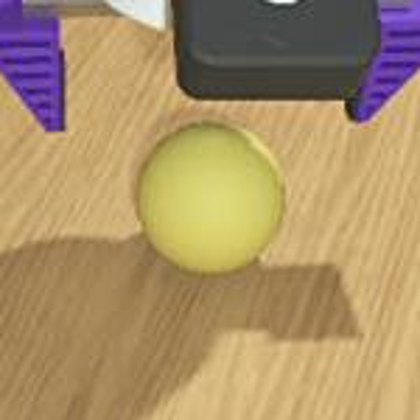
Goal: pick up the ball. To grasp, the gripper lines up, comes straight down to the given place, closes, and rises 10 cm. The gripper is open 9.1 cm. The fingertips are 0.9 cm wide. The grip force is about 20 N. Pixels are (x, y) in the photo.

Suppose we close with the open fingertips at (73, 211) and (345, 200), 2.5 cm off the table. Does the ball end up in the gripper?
Yes.
